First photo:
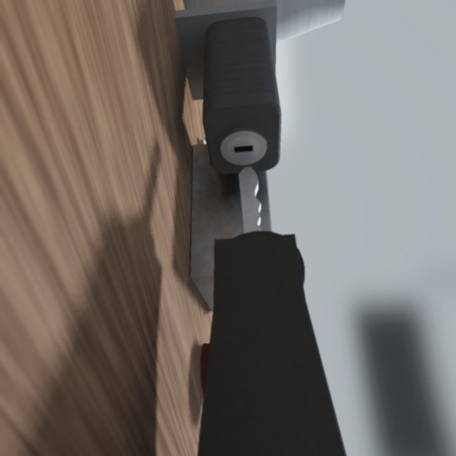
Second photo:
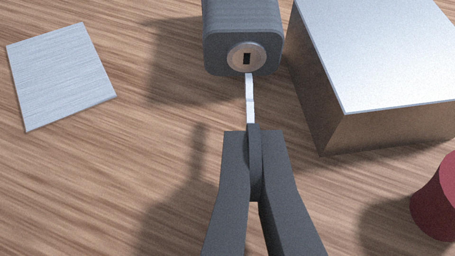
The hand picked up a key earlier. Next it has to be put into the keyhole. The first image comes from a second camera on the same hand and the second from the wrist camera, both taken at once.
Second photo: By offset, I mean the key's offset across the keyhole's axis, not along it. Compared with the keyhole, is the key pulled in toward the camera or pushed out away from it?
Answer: Pulled in
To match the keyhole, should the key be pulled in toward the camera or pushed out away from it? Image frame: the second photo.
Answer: Pushed out
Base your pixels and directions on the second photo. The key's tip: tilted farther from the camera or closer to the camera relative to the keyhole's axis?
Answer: farther
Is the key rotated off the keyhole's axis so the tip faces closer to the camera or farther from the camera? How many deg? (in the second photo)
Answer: 3° farther
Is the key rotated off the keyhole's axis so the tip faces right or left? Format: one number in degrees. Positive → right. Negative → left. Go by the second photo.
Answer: 1
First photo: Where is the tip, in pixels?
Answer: (247, 169)
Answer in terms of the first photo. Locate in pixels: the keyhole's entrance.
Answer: (243, 148)
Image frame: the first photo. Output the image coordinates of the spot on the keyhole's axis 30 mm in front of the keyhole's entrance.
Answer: (247, 213)
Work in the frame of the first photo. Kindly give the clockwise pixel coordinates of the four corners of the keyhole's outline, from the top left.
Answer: (233, 146), (252, 145), (253, 151), (234, 152)
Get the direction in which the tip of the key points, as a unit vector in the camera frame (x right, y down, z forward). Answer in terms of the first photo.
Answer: [-0.05, -0.82, 0.57]
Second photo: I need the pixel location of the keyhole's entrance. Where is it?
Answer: (246, 58)
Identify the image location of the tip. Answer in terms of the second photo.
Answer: (248, 75)
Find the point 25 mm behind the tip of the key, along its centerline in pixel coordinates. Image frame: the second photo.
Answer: (250, 123)
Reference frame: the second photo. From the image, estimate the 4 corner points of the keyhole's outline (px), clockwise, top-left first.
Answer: (243, 52), (250, 52), (249, 64), (242, 64)
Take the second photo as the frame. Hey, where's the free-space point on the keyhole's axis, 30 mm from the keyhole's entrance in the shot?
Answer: (251, 114)
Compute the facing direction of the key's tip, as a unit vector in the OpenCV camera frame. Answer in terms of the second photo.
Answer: [0.01, -0.82, 0.57]
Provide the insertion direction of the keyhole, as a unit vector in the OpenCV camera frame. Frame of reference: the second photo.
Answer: [-0.02, -0.84, 0.54]
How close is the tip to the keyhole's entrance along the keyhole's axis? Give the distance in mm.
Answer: 10.5 mm
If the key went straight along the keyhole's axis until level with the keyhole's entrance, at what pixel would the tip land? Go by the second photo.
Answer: (246, 56)
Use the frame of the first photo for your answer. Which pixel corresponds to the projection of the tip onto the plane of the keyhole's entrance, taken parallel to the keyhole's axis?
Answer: (246, 148)
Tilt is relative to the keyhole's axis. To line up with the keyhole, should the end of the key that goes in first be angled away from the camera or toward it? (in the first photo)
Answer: toward
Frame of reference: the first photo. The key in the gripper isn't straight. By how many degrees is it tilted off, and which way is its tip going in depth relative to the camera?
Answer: 2°, tip away from the camera
